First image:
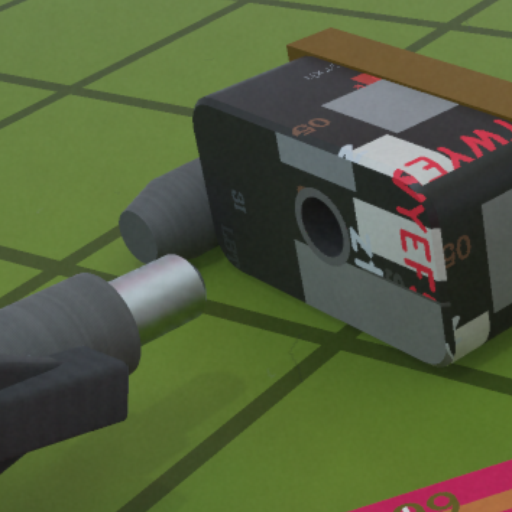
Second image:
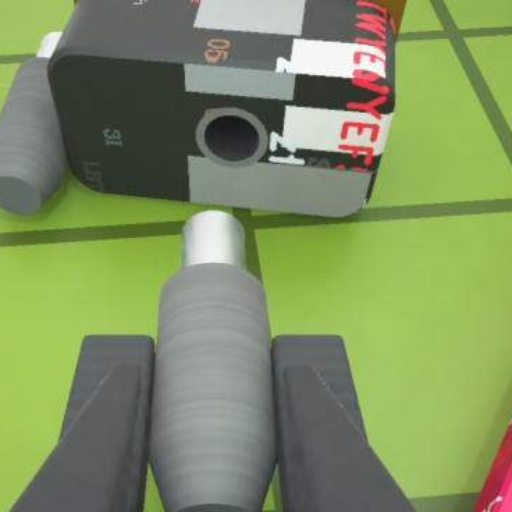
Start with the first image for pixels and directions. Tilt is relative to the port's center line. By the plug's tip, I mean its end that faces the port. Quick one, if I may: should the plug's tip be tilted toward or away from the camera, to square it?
Toward
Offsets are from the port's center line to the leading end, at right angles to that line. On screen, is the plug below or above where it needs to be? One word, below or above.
above
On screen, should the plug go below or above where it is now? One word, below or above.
below
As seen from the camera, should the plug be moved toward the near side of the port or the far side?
far
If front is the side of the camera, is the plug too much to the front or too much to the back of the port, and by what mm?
Too much to the front, 1 mm.
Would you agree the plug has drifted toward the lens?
Yes
